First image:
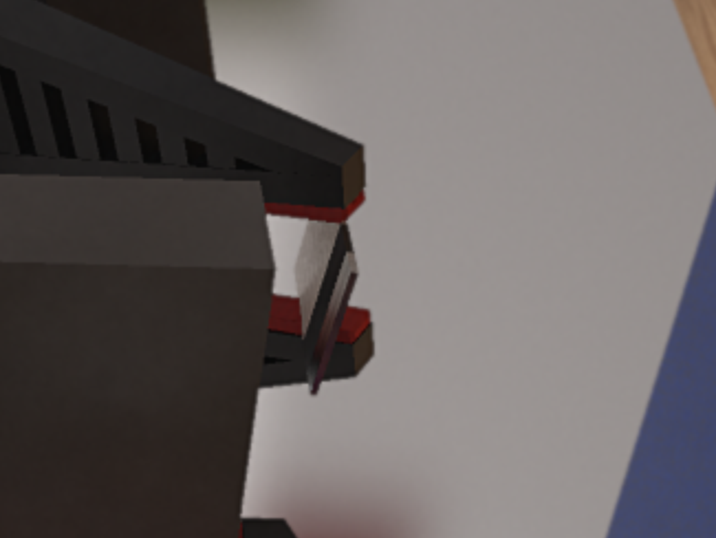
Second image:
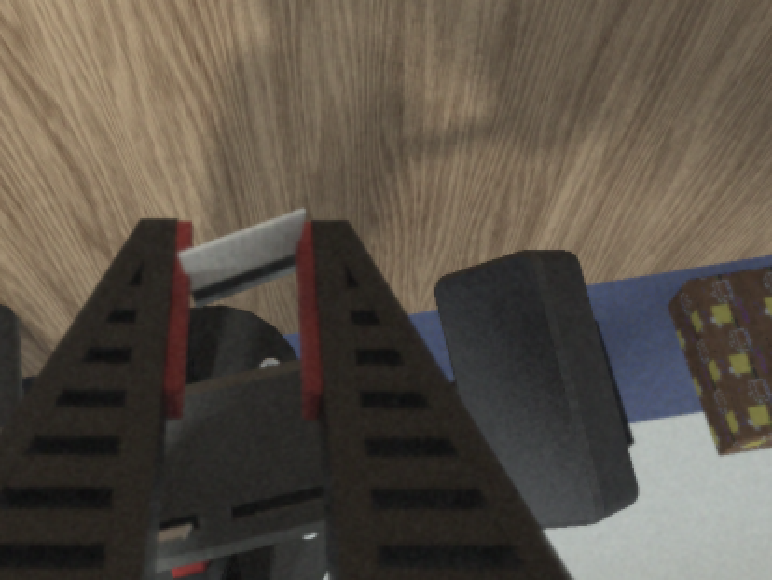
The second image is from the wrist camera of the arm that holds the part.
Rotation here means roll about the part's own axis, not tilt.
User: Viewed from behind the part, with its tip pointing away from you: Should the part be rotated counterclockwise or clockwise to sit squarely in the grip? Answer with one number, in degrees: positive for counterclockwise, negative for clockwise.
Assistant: -20.8
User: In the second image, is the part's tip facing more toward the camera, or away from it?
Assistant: Away
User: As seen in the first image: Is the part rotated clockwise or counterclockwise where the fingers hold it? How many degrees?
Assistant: Clockwise, 20.8°
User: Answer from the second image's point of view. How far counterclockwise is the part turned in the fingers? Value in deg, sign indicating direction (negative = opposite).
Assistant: 20.8
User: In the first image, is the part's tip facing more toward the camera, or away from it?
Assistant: Toward
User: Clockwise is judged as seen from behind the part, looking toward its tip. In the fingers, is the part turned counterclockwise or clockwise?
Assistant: Counterclockwise
